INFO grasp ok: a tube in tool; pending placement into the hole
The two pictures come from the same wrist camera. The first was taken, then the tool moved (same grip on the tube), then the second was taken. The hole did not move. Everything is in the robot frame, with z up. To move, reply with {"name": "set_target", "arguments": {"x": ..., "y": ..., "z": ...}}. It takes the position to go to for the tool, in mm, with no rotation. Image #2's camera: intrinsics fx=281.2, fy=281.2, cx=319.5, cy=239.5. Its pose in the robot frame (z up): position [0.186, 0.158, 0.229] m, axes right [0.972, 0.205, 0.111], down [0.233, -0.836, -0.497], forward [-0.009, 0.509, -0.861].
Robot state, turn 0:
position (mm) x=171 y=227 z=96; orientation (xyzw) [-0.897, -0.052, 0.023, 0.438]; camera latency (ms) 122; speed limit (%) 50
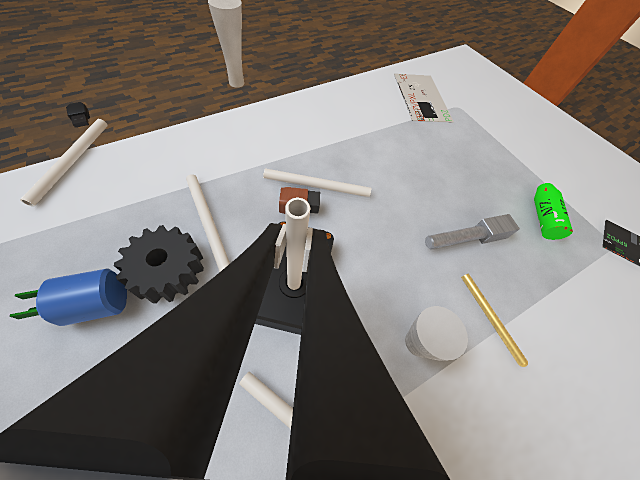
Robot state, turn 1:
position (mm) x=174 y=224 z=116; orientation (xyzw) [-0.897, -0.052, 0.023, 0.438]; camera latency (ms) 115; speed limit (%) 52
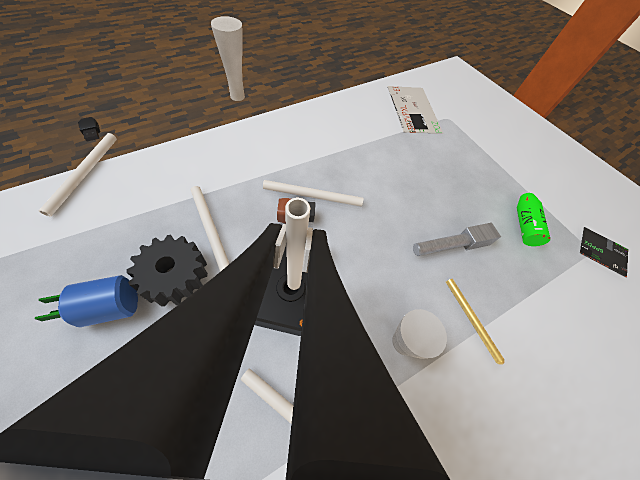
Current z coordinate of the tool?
116 mm

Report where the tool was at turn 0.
x=171 y=227 z=96
